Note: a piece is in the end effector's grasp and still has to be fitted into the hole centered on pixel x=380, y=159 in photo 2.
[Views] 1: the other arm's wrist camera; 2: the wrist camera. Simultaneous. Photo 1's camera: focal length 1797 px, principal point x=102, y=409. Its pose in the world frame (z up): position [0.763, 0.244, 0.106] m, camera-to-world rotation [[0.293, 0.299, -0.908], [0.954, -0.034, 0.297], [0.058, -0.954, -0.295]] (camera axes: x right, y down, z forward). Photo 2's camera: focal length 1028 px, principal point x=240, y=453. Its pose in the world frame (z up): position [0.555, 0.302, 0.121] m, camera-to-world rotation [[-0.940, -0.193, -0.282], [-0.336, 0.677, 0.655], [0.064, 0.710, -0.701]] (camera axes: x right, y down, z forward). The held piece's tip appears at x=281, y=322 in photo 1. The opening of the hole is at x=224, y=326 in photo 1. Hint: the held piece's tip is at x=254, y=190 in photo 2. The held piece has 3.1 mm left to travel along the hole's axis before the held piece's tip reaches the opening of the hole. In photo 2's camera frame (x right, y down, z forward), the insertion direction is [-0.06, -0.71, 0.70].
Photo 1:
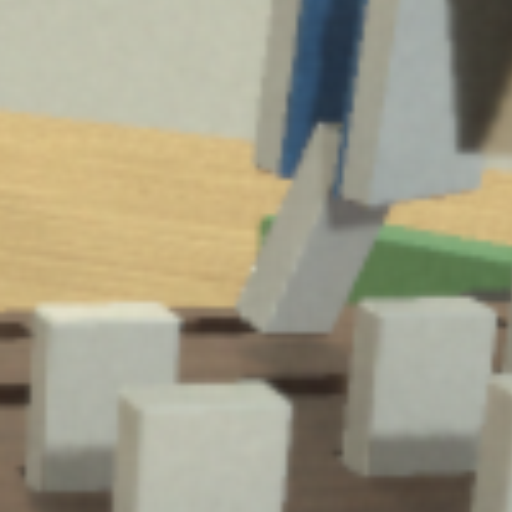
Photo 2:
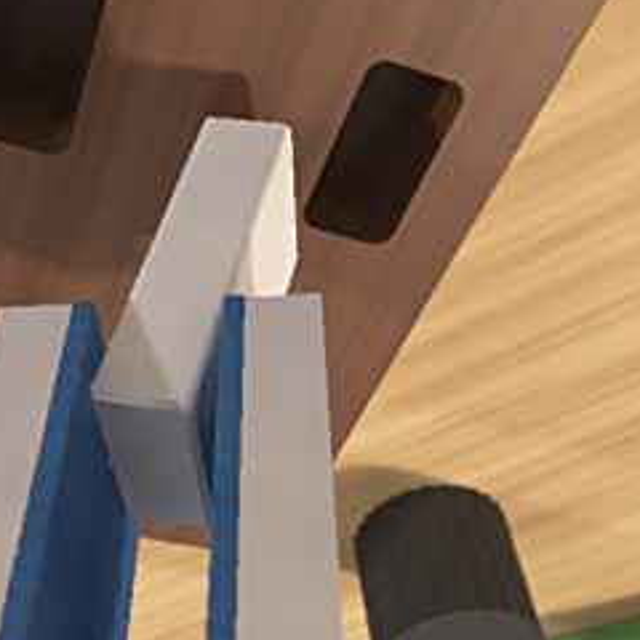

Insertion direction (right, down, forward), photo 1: [-0.06, 0.95, 0.30]
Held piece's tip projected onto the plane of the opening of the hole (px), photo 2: x=251, y=171
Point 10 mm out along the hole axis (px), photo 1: x=229, y=259
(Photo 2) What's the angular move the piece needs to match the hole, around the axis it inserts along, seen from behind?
24 degrees clockwise
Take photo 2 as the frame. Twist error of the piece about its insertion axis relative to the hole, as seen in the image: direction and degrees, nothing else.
counterclockwise 24°
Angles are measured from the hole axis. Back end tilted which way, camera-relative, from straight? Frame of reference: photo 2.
Away from the camera.
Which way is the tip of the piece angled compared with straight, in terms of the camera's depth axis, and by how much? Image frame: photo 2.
Toward the camera, 5°
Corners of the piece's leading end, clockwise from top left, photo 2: x=211, y=118, x=286, y=125, x=292, y=254, x=226, y=247
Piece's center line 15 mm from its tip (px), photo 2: x=208, y=316
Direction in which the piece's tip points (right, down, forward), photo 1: [-0.36, 0.83, 0.42]
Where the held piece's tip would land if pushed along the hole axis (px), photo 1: x=279, y=344
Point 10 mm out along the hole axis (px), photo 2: x=399, y=222
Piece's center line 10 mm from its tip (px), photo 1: x=309, y=262
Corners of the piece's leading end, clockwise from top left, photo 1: x=234, y=311, x=298, y=312, x=326, y=334, x=262, y=334
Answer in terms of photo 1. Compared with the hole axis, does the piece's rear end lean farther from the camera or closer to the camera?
Closer
